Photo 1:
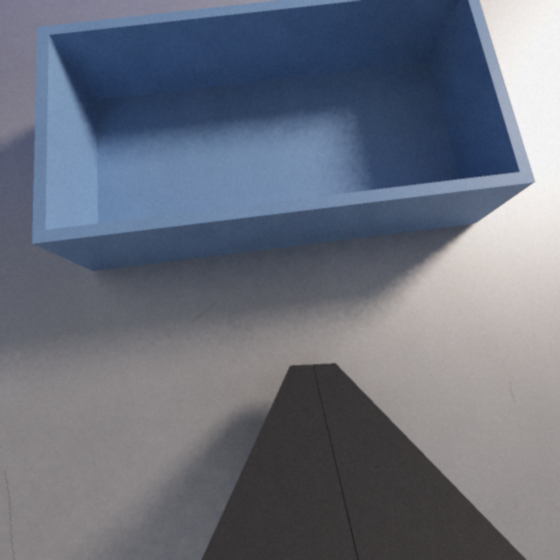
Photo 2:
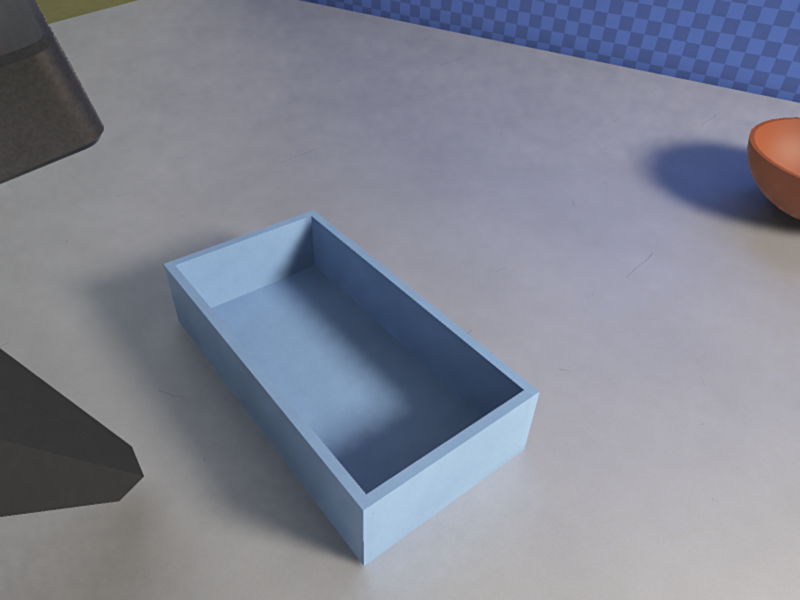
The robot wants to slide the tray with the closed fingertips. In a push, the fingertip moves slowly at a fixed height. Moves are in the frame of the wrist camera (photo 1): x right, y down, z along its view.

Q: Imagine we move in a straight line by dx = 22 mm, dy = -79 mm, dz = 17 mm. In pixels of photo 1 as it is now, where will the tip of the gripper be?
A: (365, 166)

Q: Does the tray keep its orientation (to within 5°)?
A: No

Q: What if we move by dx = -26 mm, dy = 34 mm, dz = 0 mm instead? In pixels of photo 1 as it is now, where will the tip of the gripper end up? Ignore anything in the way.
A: (237, 474)

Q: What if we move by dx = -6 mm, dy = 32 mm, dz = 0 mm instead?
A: (295, 469)

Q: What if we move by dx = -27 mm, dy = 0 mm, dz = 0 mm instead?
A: (234, 377)
